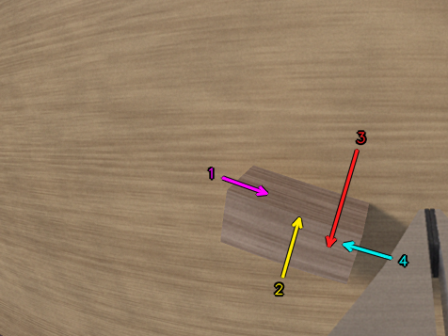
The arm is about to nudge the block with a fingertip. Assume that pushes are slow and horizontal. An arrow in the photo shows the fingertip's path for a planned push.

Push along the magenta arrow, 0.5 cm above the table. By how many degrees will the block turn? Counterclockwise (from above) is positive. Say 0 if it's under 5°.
0
